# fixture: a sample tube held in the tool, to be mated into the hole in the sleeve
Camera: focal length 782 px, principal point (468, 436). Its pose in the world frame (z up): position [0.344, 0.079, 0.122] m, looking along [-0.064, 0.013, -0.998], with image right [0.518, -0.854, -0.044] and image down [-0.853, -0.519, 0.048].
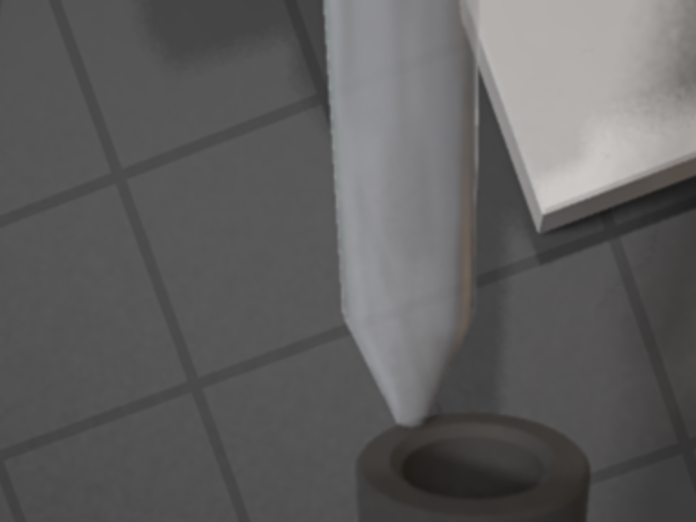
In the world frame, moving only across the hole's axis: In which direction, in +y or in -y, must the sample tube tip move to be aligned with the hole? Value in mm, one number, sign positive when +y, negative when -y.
-6
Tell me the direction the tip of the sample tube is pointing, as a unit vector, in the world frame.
[-0.80, -0.45, -0.39]
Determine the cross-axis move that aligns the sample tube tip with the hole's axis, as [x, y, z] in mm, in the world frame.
[0.5, -5.8, 5.6]
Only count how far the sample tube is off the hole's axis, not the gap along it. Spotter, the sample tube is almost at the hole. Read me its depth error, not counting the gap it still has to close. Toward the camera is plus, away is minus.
-7 mm
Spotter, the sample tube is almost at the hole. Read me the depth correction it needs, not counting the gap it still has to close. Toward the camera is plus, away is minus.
+7 mm
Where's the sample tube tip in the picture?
(411, 419)
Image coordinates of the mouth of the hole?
(472, 457)
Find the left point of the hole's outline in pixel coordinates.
(401, 458)
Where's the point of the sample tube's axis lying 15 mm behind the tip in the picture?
(407, 233)
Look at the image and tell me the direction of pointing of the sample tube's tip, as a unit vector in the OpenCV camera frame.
[-0.01, 0.90, 0.43]
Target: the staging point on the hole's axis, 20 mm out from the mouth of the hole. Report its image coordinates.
(476, 176)
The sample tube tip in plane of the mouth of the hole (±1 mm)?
Yes
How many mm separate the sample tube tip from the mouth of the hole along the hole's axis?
0 mm
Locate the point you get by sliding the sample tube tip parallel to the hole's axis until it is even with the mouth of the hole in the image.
(411, 421)
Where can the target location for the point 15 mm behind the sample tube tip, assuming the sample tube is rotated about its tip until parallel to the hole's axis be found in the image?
(407, 233)
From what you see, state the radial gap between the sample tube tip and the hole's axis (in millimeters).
8 mm
